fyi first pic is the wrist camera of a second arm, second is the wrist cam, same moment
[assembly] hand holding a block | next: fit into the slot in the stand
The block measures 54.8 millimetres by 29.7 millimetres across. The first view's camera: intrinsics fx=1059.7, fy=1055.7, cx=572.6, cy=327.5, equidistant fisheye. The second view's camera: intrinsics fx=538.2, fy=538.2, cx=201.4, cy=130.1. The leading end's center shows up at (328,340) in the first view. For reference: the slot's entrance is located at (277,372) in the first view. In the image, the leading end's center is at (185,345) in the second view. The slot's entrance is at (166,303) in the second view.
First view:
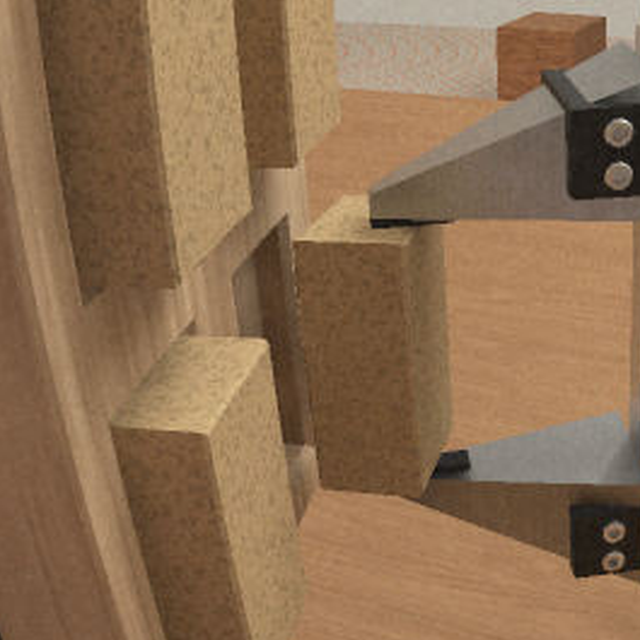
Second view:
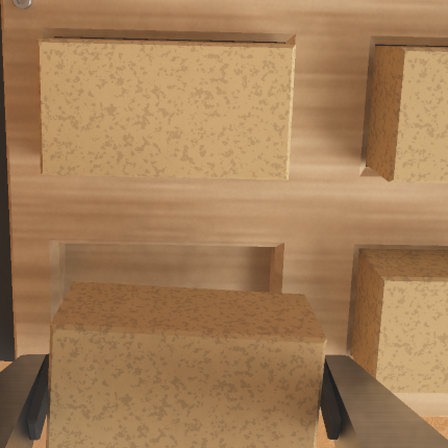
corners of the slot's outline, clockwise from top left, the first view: (285,223), (312,445), (273,521), (235,281)
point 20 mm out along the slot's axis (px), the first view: (369,377)
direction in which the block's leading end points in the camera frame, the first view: [-0.99, -0.05, 0.12]
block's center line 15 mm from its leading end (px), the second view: (185,381)
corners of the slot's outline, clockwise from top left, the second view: (57,245), (276,250), (270,358), (59,355)
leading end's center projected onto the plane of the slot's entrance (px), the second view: (186,322)
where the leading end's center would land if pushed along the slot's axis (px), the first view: (282,339)

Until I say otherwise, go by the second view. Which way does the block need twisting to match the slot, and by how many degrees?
Counterclockwise, 3°

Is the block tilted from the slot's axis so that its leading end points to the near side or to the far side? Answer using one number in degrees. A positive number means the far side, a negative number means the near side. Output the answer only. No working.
3

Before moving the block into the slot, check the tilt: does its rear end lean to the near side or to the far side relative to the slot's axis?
near side

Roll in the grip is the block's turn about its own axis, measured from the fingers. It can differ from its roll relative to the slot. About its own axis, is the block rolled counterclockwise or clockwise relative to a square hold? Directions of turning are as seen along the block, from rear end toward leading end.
clockwise

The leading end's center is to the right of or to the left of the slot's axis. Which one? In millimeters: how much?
5.6 mm right

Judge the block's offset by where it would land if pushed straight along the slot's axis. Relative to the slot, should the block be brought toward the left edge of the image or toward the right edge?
It should be brought toward the left edge.

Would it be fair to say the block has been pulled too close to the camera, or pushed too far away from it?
pushed

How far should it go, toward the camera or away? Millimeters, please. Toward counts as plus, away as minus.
+5.0 mm

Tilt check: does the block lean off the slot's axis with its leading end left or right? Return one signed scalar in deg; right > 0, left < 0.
0

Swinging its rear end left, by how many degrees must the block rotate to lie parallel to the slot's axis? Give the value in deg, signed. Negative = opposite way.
0

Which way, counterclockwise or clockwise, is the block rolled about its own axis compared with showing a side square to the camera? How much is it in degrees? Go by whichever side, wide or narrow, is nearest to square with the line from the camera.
3 degrees clockwise
